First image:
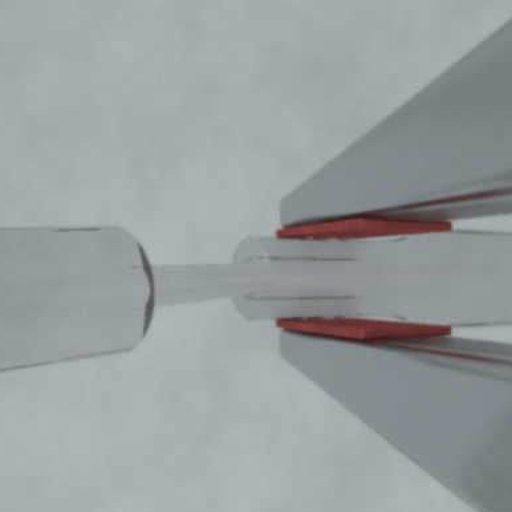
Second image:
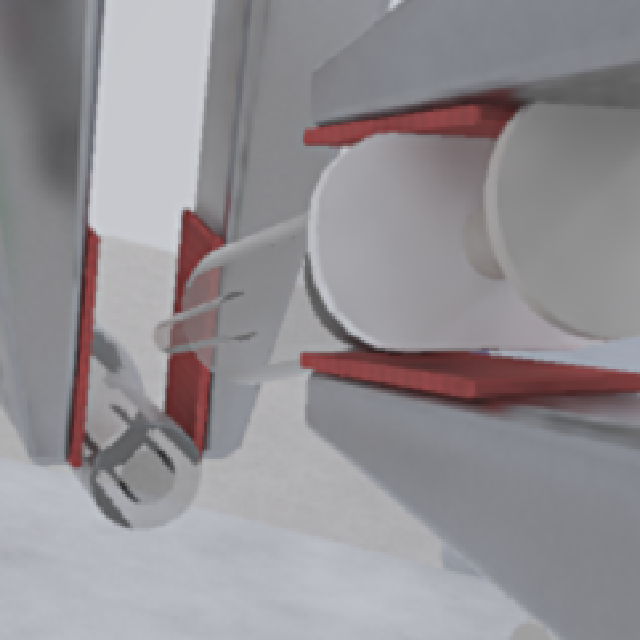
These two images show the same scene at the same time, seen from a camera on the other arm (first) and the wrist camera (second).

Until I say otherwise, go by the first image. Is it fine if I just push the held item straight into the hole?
Not yet. Tilt the held item's tail end 3° toward the top of the picture and 17° away from the viewer, pivoting on its leading end. Move the held item 18.2 mm away from the viewer. Then slide it straight in.
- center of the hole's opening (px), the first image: [247, 278]
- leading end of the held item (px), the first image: [267, 277]
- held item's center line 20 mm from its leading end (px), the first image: [147, 287]
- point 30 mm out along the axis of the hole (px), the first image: [51, 278]
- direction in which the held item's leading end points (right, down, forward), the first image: [0.61, -0.06, 0.79]
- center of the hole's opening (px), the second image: [147, 476]
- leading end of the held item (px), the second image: [170, 336]
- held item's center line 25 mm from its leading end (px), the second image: [251, 312]
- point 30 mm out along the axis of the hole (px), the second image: [220, 560]
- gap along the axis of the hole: 6.7 mm
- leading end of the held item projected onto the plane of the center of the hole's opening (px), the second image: [155, 324]
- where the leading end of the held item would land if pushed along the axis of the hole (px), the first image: [309, 277]
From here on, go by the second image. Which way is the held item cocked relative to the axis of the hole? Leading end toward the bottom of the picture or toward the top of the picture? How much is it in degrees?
17° down
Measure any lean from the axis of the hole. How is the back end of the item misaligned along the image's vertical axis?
Tilted up
